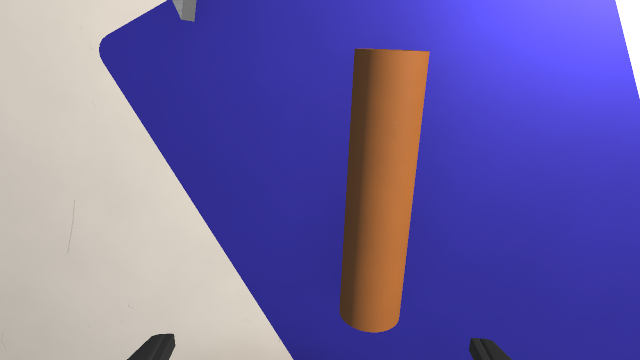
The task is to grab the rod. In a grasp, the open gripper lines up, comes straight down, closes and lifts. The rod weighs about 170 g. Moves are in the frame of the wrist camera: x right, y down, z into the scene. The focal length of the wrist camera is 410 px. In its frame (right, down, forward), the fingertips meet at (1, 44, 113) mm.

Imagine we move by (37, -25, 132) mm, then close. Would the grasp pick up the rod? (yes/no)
yes

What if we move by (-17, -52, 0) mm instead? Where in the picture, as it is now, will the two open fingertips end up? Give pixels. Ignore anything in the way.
(112, 148) and (406, 153)

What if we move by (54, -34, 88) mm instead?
(349, 201) and (514, 203)
